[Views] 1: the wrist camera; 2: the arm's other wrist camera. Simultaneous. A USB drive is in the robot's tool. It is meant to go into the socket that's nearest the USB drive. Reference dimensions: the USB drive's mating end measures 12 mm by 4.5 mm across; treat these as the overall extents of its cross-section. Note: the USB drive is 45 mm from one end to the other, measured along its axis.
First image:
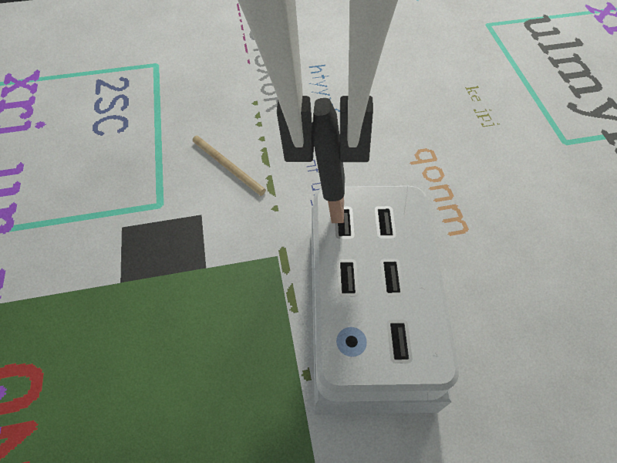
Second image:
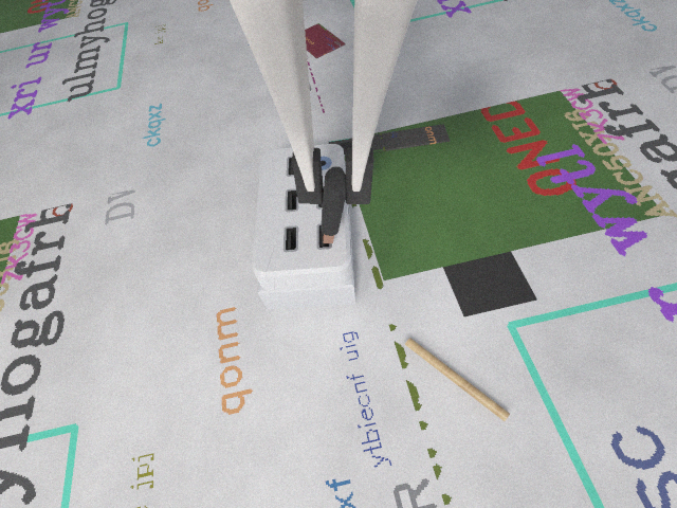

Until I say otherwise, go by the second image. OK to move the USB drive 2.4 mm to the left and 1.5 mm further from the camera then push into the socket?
Not yet. Swing the USB drive's upper end 7 degrees to the left and 13 degrees further from the camera, pivoting on its bottom. Roll it 4 degrees anticlockwise, as seen from its upper end. Then make that move, and slide it straight in.
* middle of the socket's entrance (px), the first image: [344, 222]
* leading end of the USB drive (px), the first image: [338, 211]
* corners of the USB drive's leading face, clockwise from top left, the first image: [332, 201], [344, 200], [343, 223], [331, 223]
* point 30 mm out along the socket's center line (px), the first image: [350, 172]
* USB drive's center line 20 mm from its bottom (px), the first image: [331, 170]
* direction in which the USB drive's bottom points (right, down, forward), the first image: [0.15, 0.68, 0.72]
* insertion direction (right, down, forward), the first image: [-0.01, 0.53, 0.85]
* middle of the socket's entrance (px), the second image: [324, 236]
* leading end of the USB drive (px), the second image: [328, 231]
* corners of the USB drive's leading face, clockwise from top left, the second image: [324, 218], [334, 219], [333, 243], [323, 243]
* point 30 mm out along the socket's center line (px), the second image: [315, 193]
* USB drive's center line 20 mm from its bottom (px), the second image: [331, 211]
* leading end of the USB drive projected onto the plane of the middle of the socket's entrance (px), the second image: [329, 237]
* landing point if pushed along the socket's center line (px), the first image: [337, 219]
